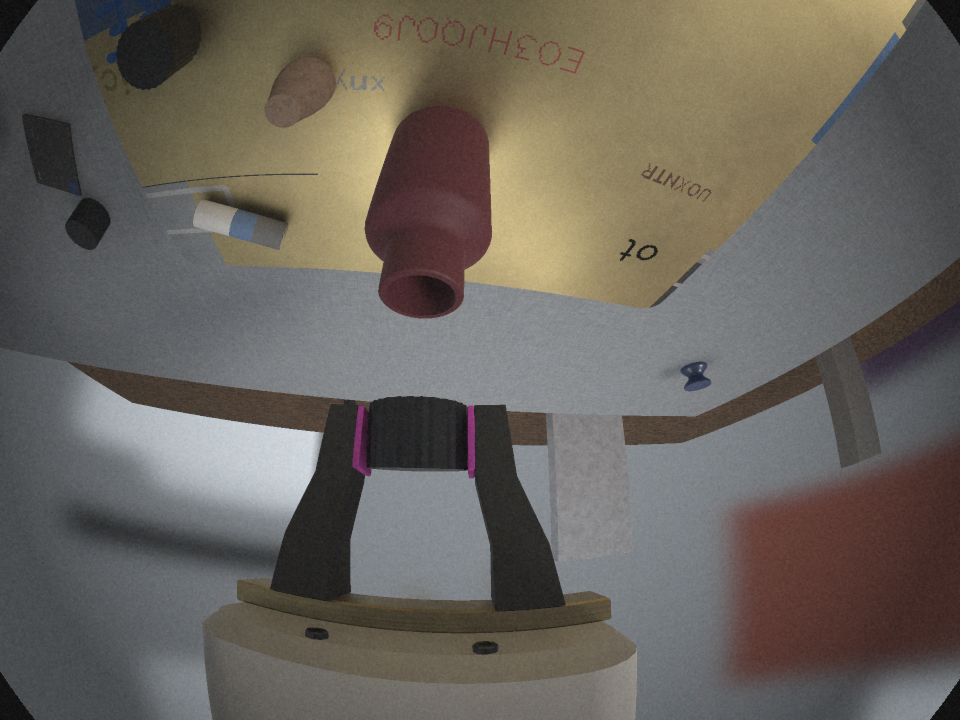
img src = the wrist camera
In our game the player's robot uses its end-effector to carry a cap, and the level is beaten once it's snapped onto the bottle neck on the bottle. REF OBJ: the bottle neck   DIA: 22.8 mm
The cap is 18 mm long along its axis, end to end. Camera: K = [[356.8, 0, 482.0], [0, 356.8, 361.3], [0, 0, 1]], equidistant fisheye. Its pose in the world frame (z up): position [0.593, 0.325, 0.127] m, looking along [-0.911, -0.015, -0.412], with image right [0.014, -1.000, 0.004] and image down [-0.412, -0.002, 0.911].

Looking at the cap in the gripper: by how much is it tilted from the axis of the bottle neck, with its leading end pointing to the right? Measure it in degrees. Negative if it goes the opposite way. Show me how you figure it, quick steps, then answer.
Leading end at (418, 407)
10 mm back along its center line: (417, 442)
If it were straight, that would be at (416, 441)
The difference has a component of 1.1 px to the right
At about 3.57 px/mm, that's 1.1 / 3.57 = 0.3 mm
Its rear end leans asin(0.3 / 10) = 2° that way, so its leading end points to the left
Answer: -2
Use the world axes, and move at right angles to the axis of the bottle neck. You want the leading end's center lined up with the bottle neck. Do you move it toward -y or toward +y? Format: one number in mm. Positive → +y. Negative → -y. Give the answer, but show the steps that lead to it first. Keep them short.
Move to the right ≈ -1.8 mm, along [-0.18, -0.98, 0.00]
Move away from the viewer ≈ -20.3 mm, along [-0.98, 0.18, 0.00]
y: -1.8 × -0.98 + -20.3 × 0.18 = -1.9 mm
Answer: -1.9
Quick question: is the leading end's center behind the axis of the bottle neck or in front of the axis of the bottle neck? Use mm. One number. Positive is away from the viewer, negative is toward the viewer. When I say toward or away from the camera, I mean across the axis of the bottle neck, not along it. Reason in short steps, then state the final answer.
Leading end at (418, 407), bottle neck at (420, 297)
Gap along the axis ≈ 23.9 mm
Pushed straight on, it lands at (423, 334)
Its miss has a component of 36.4 px away from the viewer
Scale that way ≈ 1.79 px/mm
Offset = 36.4 / 1.79 = 20.3 mm
Answer: +20.3
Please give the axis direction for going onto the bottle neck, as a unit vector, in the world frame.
[0.00, 0.00, -1.00]
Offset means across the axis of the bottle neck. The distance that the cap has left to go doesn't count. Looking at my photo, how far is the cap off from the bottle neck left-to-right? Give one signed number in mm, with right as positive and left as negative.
+1.8 mm
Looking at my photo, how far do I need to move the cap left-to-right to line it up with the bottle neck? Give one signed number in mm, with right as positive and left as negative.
-1.8 mm
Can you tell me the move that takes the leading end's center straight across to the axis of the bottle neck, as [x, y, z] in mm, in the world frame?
[20.3, -1.9, 0.0]
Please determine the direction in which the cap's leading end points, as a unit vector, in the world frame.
[0.09, 0.01, -1.00]
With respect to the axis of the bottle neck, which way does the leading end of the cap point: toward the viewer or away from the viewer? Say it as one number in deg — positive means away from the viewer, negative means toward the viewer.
-5
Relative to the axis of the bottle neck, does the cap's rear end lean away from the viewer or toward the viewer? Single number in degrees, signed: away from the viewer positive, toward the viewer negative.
+5
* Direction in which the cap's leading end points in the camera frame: [-0.02, -0.94, 0.33]
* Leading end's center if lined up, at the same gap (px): (413, 382)
